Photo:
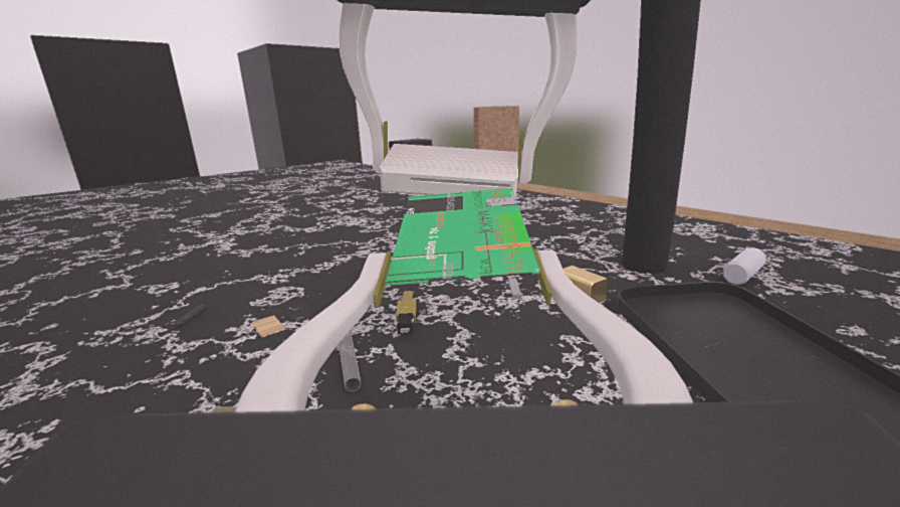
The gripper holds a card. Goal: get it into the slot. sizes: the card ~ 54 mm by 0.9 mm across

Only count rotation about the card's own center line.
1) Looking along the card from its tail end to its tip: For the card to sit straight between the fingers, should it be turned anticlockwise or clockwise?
Clockwise
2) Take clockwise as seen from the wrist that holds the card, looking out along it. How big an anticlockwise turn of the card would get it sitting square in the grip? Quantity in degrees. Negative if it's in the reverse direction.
-4
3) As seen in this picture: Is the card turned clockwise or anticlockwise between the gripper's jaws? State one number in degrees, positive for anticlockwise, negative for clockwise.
4
